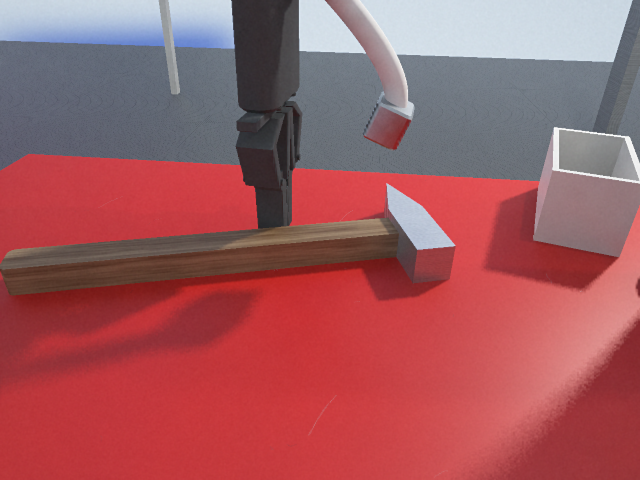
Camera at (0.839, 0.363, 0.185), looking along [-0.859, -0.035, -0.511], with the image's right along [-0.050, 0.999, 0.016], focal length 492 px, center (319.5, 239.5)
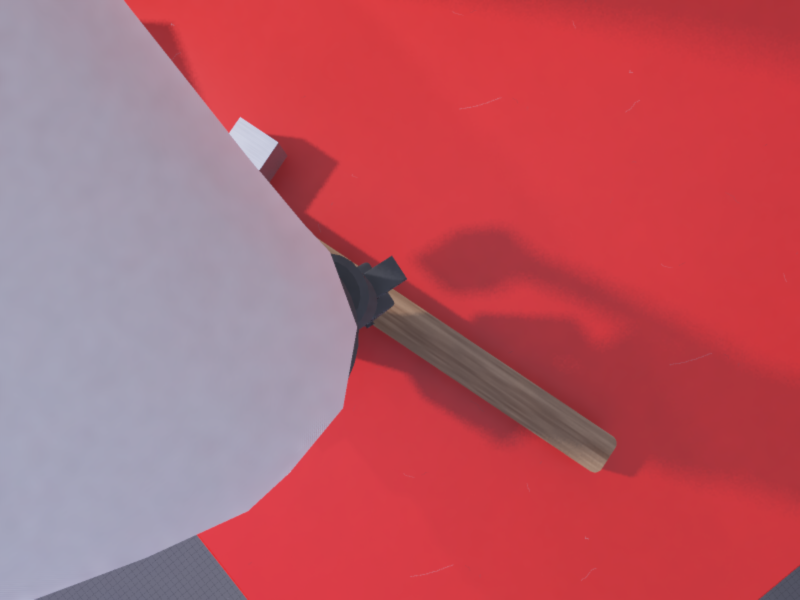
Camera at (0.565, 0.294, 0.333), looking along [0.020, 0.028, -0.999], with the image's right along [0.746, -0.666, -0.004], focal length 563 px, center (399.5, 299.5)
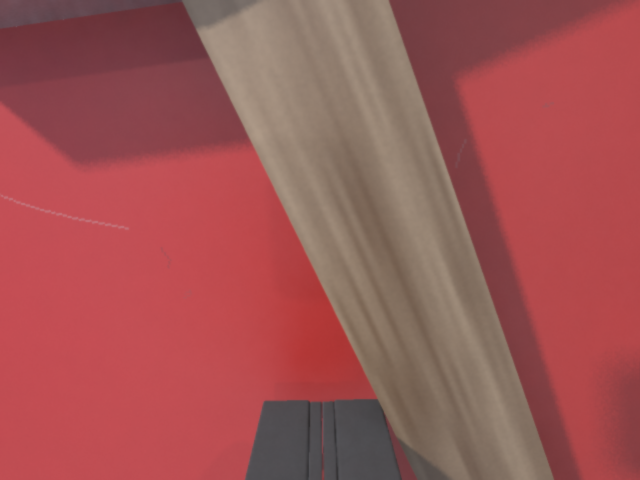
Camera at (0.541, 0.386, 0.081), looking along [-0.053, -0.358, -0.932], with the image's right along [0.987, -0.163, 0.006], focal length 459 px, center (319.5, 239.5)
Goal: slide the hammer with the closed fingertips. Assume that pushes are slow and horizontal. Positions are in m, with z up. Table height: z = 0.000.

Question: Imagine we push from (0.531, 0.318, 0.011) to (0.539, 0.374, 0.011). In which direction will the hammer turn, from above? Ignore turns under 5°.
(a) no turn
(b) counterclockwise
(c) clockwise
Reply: b
